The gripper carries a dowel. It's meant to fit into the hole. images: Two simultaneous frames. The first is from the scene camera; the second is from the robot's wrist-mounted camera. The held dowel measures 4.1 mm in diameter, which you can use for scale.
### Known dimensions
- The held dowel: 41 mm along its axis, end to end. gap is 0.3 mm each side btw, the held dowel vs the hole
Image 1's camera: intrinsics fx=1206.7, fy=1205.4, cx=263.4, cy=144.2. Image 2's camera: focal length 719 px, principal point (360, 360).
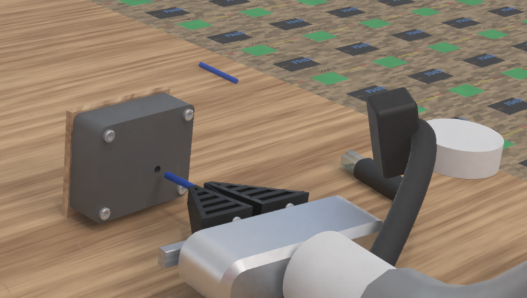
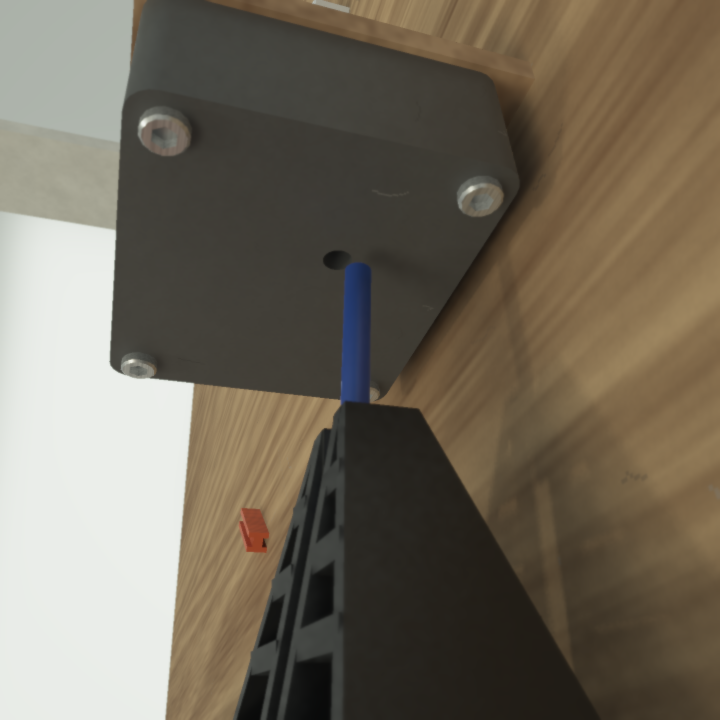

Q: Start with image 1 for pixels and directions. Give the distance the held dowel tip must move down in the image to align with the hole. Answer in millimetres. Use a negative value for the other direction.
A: -0.2
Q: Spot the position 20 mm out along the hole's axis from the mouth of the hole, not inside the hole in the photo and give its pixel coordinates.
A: (182, 182)
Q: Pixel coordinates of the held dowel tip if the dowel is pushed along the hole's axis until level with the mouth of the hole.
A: (161, 172)
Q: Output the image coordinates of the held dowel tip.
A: (166, 174)
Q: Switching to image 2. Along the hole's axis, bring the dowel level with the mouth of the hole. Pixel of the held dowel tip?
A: (356, 249)
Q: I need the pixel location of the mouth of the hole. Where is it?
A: (337, 260)
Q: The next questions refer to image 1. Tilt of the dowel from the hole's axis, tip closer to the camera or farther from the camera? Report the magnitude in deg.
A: Farther, 4.5°
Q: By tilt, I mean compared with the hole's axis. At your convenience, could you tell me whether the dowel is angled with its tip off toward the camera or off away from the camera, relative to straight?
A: Away
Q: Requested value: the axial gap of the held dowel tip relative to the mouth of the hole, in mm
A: 4.2 mm
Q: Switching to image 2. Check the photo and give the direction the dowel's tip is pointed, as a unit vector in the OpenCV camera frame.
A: [0.02, -0.85, 0.53]
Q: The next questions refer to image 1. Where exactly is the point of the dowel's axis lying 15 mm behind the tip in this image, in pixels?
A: (184, 183)
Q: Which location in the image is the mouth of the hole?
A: (157, 169)
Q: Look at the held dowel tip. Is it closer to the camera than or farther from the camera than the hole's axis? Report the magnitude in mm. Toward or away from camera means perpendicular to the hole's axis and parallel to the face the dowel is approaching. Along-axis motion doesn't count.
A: Farther, 3.9 mm
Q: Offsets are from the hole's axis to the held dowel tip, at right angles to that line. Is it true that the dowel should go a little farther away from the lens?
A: No
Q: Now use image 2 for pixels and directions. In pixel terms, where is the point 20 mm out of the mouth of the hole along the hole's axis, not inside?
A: (342, 363)
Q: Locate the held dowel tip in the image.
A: (358, 269)
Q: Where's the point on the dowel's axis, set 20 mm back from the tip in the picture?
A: (355, 381)
